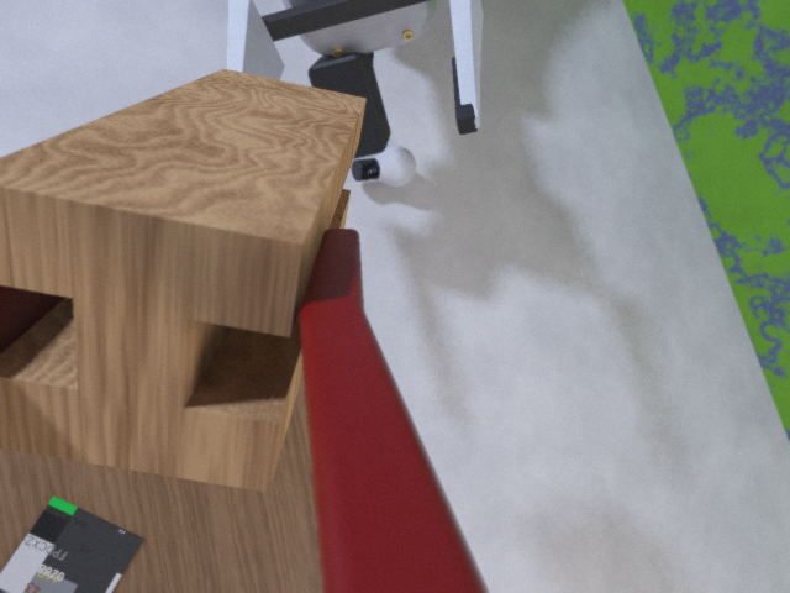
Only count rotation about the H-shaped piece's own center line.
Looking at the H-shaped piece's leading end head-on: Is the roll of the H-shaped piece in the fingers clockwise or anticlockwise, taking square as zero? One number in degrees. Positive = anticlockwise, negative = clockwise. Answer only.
+11
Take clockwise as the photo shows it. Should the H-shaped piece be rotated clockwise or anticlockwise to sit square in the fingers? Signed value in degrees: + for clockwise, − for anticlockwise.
-11
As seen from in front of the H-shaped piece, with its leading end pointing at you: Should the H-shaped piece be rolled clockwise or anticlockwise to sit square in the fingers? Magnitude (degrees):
clockwise, 11°
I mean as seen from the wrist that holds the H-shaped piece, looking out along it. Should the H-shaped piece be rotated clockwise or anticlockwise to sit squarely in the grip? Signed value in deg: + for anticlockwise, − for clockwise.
+11
